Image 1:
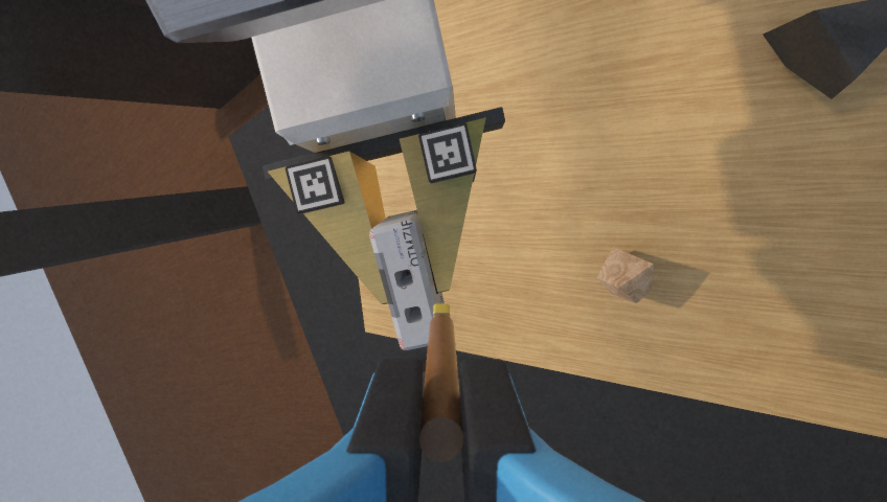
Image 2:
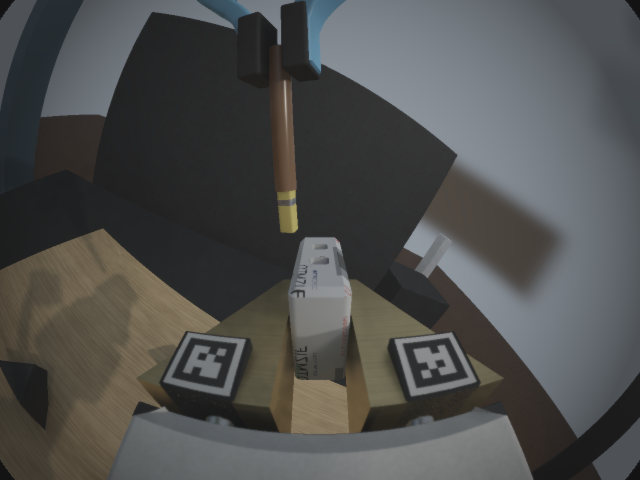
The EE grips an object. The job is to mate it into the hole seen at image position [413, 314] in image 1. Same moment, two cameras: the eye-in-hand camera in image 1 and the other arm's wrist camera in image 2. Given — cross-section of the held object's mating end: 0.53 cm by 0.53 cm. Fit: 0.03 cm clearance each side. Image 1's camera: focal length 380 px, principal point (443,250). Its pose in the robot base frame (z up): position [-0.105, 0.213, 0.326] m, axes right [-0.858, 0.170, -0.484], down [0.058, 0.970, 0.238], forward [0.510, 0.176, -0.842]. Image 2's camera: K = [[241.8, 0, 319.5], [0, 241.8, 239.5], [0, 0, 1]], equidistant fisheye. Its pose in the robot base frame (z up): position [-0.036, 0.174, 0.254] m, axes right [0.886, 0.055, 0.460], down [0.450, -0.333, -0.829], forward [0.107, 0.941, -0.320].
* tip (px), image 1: (441,311)
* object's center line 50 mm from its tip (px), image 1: (441,389)
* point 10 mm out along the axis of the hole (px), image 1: (410,326)
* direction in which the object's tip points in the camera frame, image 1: [0.00, -0.17, 0.99]
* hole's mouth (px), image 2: (319,246)
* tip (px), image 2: (289,230)
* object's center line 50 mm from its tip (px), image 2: (280,88)
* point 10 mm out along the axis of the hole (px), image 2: (319,220)
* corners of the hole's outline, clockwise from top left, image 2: (312,244), (327,244), (328,249), (311,249)
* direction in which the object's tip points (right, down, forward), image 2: [0.04, 0.94, 0.34]
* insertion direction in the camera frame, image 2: [0.00, 0.95, 0.30]
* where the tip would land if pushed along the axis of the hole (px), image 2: (290,248)
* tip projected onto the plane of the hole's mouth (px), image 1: (442,304)

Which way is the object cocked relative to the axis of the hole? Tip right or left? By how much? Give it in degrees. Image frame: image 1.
left, 1.3°

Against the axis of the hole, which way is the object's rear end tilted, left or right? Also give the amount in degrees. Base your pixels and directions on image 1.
right, 1.3°

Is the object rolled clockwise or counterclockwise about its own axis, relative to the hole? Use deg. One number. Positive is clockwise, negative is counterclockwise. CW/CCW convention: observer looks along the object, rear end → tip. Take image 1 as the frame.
+13.1

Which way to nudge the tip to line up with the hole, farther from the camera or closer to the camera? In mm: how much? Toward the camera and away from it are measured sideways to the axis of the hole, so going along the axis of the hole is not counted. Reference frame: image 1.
farther, 6 mm

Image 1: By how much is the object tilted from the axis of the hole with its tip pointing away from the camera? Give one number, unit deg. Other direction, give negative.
+3.2

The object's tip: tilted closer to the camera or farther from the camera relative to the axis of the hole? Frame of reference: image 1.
farther
